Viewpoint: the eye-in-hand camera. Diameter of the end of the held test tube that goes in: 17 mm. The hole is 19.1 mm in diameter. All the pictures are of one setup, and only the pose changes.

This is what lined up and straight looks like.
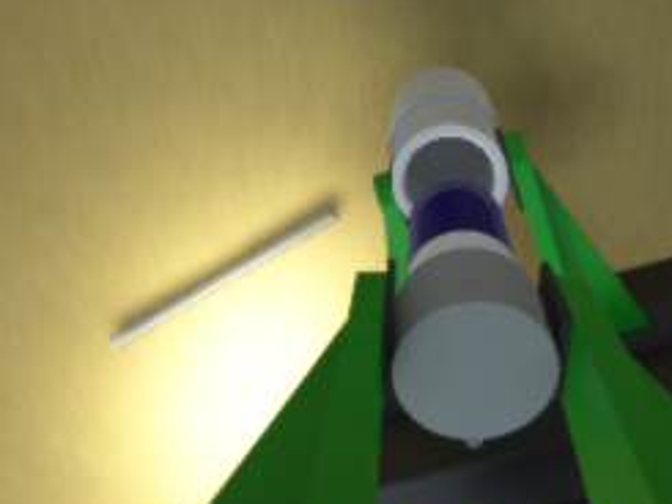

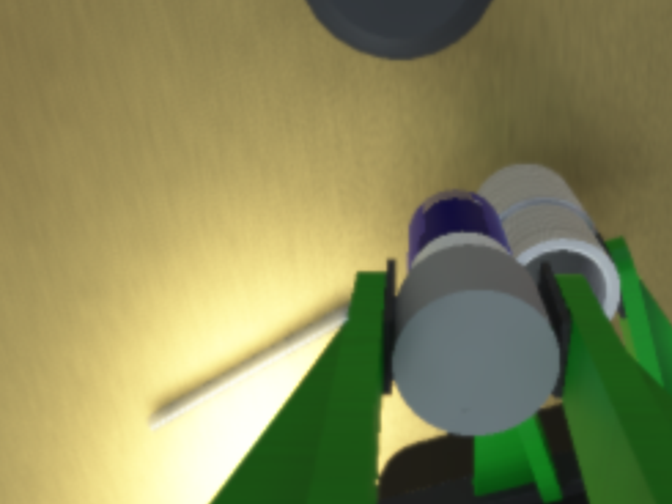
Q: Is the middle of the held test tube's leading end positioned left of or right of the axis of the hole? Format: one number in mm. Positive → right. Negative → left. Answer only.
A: -15.2

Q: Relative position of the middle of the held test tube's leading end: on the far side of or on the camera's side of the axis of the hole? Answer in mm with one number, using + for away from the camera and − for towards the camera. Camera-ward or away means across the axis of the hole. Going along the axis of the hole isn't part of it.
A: -22.4

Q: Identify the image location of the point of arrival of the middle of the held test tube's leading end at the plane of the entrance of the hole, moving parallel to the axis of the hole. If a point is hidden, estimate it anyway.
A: (452, 219)

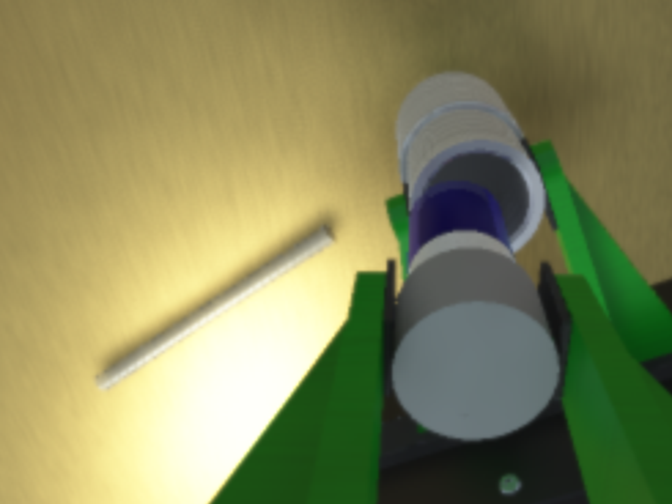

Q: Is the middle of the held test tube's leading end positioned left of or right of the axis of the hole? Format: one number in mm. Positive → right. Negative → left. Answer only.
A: -4.8

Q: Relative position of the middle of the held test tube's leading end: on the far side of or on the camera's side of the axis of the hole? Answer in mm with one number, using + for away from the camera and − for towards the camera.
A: 1.9

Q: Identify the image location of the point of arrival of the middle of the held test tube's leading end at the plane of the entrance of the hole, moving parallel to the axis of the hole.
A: (455, 221)

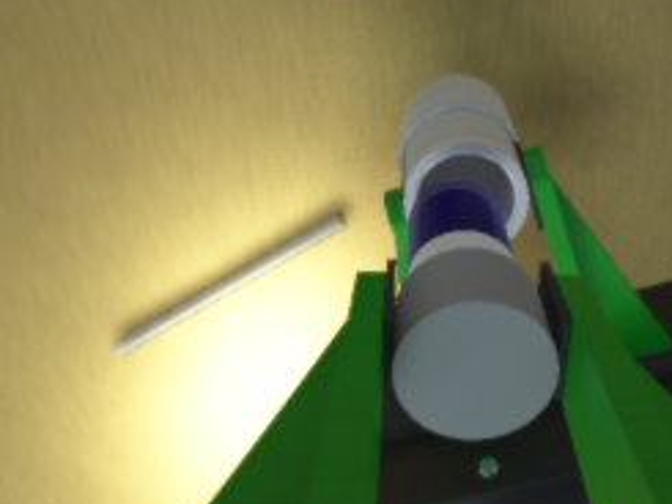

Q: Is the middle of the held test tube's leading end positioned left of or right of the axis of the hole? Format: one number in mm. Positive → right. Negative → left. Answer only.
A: -2.5

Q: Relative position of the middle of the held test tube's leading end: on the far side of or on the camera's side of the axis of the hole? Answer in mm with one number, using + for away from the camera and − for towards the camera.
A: -0.5

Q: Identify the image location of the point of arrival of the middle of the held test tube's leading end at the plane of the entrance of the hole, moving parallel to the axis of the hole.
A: (453, 201)

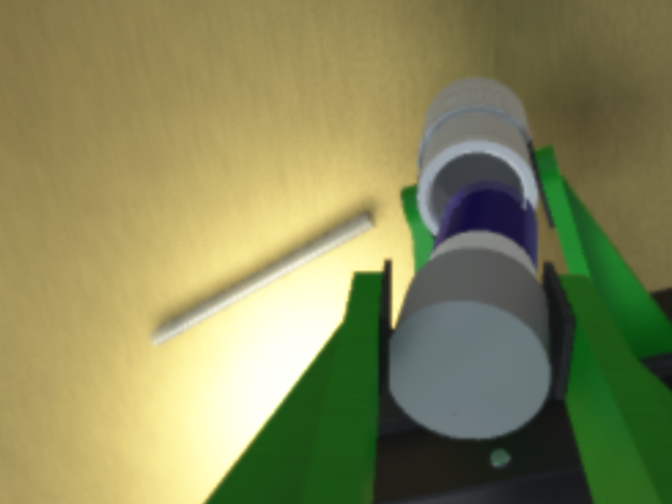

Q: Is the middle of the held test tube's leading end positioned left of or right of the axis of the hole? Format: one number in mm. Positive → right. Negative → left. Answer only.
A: 2.2

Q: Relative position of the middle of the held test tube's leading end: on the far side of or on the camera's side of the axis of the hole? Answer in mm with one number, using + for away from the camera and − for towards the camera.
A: -1.6

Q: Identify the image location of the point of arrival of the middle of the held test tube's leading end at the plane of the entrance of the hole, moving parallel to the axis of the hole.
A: (487, 190)

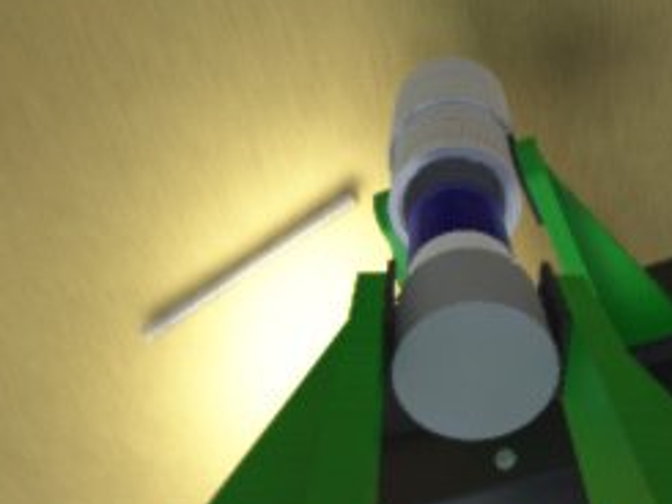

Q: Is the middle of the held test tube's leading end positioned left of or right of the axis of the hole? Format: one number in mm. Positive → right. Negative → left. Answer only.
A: 0.1

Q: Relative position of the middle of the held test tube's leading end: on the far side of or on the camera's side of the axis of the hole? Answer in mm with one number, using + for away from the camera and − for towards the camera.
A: 1.8

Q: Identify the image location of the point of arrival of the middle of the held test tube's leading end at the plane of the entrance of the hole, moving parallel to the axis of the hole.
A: (455, 216)

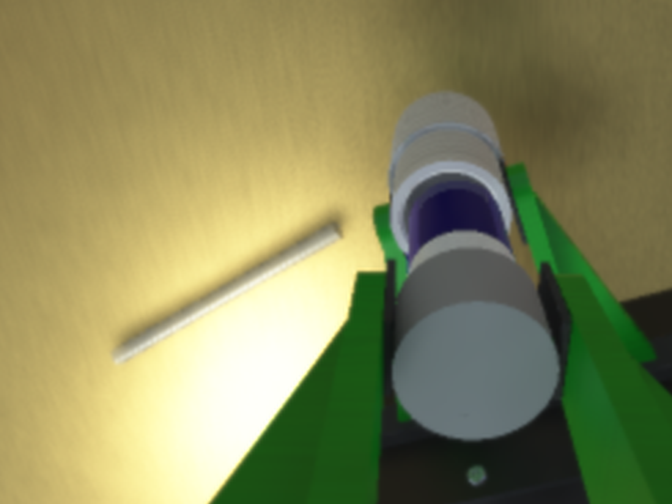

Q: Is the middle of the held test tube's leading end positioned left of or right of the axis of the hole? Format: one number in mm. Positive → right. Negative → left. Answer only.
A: 0.8

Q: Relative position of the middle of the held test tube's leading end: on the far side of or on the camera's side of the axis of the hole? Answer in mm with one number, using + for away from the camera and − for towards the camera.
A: -4.7

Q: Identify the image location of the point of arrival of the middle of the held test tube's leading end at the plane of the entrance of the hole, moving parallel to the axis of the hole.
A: (452, 196)

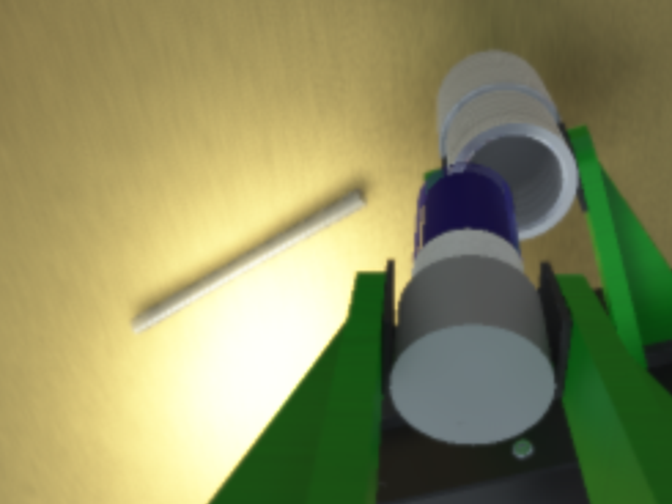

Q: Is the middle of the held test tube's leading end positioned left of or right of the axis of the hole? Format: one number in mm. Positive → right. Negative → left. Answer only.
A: -9.3

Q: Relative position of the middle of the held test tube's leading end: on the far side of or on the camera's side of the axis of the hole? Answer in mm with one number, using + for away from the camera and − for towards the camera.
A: -2.2

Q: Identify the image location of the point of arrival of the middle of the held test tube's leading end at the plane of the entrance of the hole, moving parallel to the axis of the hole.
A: (462, 184)
